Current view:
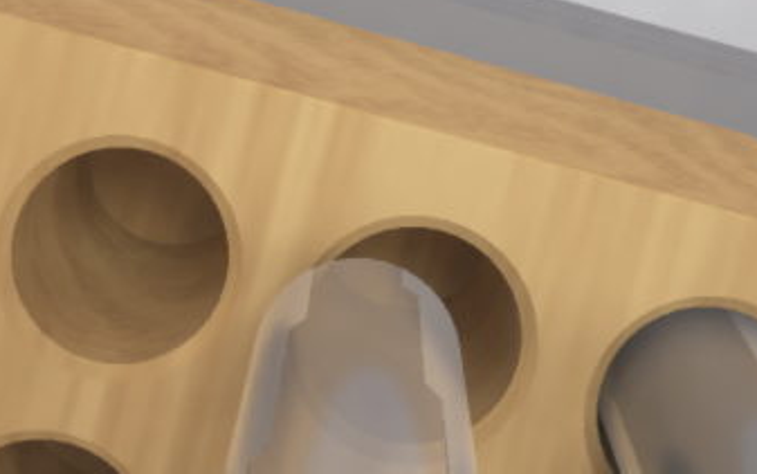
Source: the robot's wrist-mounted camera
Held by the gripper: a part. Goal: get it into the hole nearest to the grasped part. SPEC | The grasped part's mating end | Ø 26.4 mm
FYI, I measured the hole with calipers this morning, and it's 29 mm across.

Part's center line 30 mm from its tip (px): (352, 458)
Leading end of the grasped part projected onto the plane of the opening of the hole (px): (358, 342)
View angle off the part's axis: 20°
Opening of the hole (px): (413, 340)
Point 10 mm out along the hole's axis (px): (414, 368)
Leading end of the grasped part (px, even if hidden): (357, 359)
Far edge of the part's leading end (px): (357, 451)
